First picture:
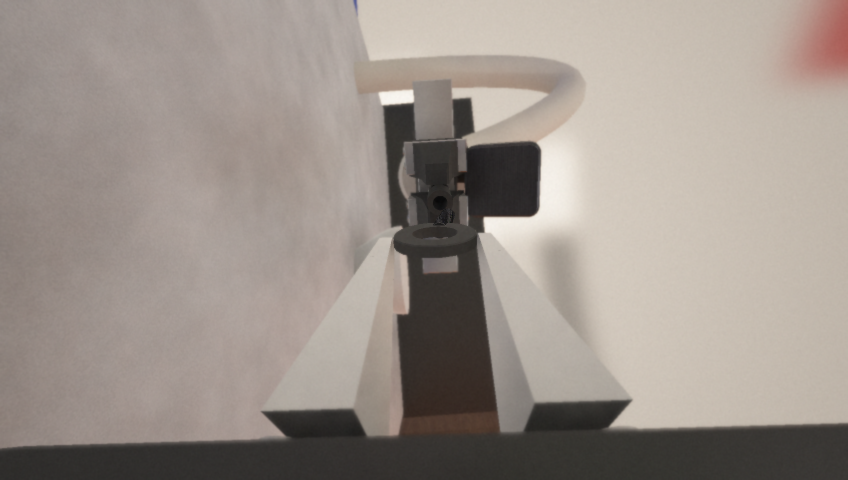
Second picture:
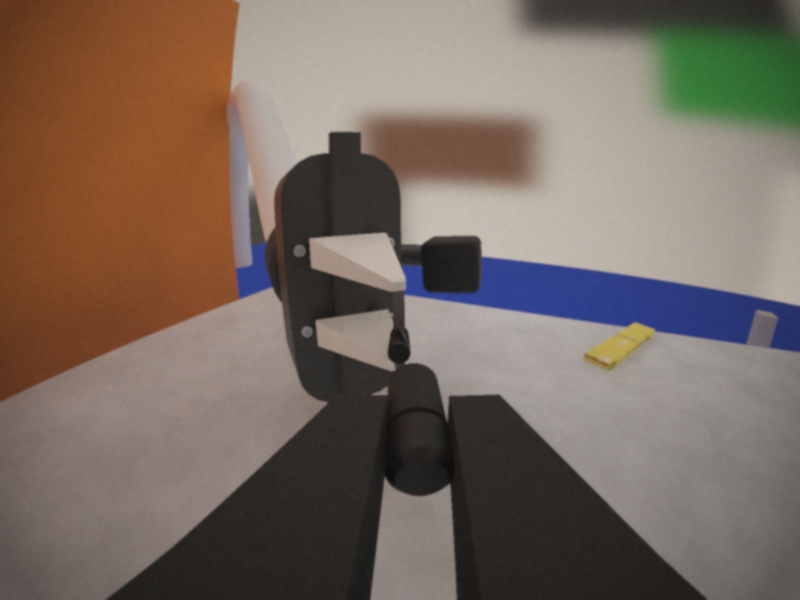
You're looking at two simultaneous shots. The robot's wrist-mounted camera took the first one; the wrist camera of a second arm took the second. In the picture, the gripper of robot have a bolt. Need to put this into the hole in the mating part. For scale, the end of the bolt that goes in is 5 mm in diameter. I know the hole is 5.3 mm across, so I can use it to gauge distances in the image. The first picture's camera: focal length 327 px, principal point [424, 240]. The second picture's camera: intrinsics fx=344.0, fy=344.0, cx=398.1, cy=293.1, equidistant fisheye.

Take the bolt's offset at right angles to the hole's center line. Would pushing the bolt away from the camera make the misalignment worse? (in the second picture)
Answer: No
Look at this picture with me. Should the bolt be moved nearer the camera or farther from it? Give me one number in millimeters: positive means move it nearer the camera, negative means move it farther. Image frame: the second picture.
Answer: -2.4 mm
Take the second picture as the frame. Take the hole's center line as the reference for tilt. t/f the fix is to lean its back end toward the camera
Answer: true
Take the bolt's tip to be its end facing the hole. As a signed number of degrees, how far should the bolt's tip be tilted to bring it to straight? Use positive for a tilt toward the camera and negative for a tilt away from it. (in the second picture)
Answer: -10°
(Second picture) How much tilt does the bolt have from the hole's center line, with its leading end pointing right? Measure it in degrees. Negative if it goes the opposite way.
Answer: 0
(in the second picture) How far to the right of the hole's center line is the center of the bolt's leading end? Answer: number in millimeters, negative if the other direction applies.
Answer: -2.3
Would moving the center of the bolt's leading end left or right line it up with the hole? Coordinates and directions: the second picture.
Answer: right
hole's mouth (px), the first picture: [440, 203]
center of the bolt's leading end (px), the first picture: [448, 215]
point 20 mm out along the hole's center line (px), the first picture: [441, 216]
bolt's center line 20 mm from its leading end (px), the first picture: [438, 231]
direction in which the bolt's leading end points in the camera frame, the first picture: [0.20, -0.30, 0.93]
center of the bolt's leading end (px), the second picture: [399, 353]
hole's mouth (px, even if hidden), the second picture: [412, 385]
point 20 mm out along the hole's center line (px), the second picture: [408, 342]
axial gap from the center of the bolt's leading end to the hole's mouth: 9.1 mm
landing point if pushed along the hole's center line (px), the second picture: [399, 374]
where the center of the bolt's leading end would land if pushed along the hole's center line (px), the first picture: [446, 209]
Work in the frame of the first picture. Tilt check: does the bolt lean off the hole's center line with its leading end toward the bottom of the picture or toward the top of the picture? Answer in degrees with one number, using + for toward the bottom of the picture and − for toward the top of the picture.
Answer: 0
